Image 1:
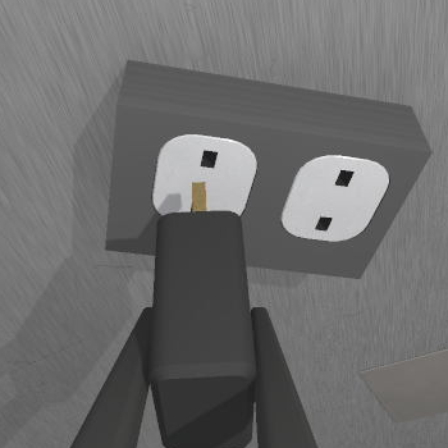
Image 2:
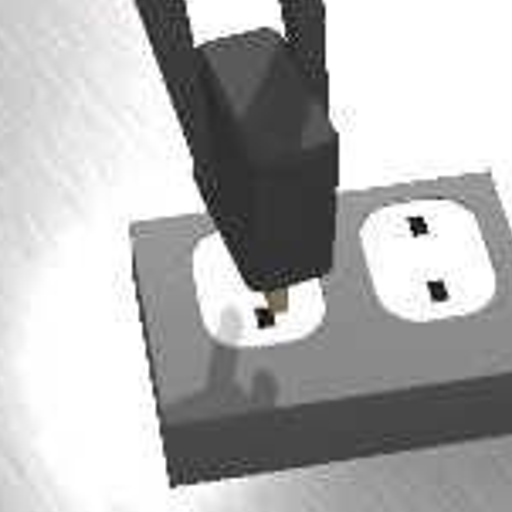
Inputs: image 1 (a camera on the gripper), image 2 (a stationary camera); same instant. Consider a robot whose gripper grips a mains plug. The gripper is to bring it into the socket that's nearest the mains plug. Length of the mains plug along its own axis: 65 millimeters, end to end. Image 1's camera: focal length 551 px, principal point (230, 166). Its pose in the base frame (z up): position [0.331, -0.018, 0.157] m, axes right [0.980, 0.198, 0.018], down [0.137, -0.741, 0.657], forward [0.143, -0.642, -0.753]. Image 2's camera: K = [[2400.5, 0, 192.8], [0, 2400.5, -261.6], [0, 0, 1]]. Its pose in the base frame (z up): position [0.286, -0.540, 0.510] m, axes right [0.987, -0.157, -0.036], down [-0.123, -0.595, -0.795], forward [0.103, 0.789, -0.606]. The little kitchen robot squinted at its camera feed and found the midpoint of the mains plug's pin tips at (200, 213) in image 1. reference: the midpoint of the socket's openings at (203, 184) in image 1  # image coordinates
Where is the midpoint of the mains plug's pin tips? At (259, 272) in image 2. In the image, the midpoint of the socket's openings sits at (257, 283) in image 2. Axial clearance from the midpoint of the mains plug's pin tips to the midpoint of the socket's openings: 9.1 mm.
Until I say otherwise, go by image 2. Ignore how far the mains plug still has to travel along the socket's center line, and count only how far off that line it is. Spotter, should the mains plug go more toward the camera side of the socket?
No
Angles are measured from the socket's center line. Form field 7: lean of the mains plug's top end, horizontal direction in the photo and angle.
Right, 3°
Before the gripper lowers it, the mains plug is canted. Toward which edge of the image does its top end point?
Right
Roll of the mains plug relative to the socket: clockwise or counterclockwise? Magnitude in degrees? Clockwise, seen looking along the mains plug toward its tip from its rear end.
counterclockwise, 11°
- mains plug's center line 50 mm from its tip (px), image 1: (203, 358)
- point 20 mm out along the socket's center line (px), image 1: (201, 230)
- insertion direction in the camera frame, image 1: [-0.02, -0.66, 0.75]
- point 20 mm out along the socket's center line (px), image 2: (255, 231)
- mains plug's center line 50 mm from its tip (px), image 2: (264, 135)
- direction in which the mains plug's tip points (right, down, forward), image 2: [-0.01, 0.79, 0.61]
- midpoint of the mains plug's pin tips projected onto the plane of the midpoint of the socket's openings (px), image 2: (260, 296)
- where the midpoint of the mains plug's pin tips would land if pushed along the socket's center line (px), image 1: (201, 193)
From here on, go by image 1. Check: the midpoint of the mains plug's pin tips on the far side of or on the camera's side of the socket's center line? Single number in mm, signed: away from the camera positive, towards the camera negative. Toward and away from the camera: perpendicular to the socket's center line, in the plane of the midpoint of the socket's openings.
4.1
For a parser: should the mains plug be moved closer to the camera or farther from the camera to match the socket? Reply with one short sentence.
It should be moved closer to the camera.
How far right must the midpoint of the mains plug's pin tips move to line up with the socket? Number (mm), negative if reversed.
0.6
